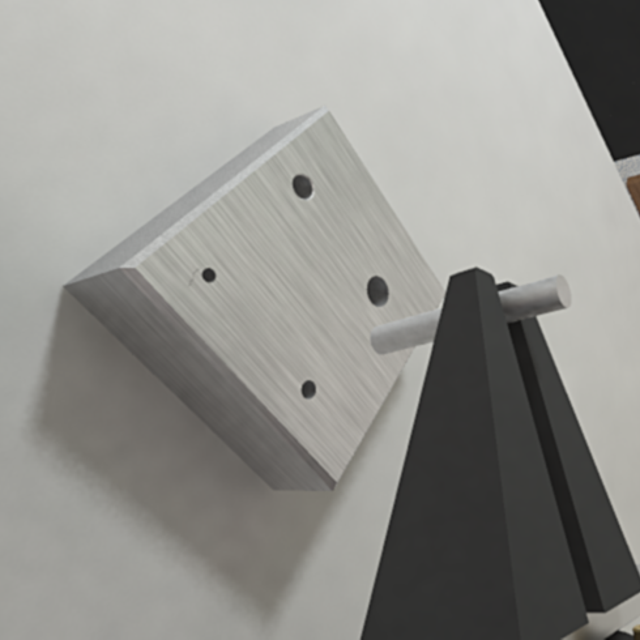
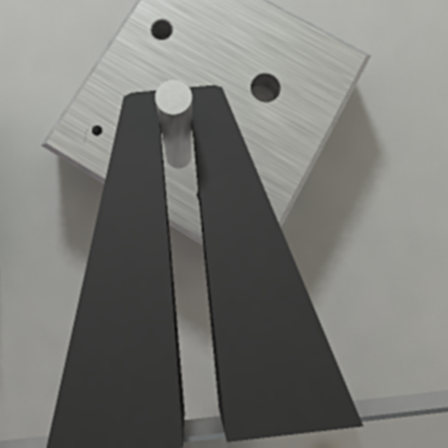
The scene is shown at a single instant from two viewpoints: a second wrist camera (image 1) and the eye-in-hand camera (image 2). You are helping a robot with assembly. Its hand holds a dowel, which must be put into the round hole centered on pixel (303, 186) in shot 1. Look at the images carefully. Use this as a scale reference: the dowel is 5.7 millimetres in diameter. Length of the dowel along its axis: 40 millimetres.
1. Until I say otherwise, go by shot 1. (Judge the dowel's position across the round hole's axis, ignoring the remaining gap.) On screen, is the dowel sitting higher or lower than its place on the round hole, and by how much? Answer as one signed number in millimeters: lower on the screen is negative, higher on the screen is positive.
-36 mm
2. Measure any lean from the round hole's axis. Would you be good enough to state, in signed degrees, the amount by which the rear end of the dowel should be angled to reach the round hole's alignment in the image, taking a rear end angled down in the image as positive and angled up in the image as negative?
+5°
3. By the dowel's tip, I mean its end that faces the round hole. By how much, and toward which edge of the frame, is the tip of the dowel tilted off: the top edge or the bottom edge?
5° toward the bottom edge
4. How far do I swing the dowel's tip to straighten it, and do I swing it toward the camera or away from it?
3°, away from the camera
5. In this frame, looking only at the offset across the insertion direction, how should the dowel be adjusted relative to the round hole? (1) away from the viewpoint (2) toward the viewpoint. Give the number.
1
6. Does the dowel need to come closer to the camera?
No.
